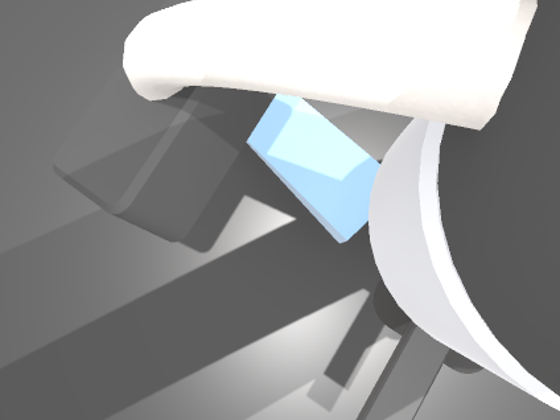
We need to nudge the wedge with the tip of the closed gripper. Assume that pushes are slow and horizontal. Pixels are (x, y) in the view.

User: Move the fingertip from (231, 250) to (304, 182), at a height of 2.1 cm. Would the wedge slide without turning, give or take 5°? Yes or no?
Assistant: Yes
